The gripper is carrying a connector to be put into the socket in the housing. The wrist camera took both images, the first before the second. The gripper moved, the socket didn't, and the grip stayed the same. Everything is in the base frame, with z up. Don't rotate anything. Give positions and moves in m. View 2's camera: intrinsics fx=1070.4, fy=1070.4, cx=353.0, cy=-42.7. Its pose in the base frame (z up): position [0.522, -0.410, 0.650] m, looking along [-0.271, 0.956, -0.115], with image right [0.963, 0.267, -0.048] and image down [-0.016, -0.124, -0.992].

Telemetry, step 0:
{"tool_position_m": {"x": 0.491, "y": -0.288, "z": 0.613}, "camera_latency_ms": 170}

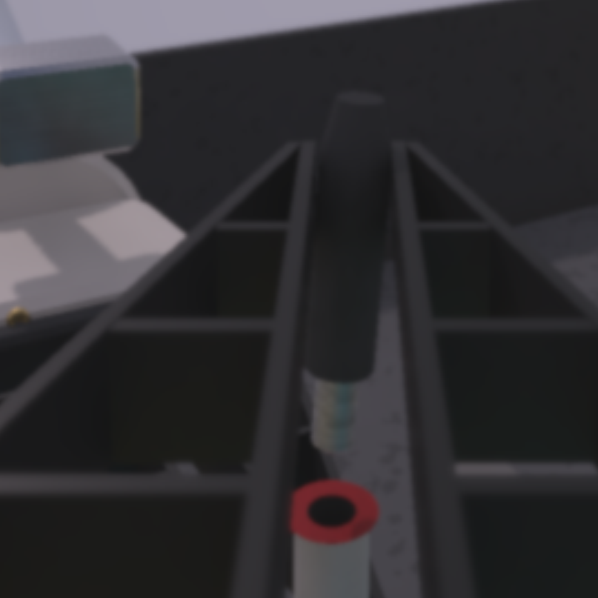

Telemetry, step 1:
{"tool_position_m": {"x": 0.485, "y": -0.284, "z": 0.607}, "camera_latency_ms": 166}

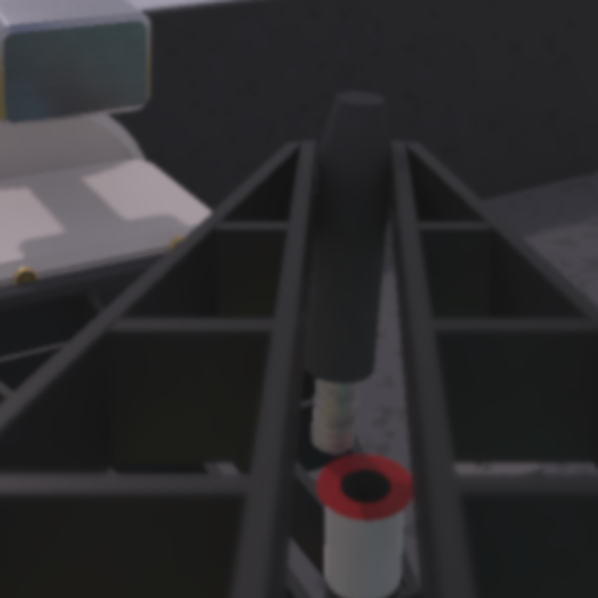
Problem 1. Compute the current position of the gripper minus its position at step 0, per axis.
{"x": -0.006, "y": 0.004, "z": -0.006}
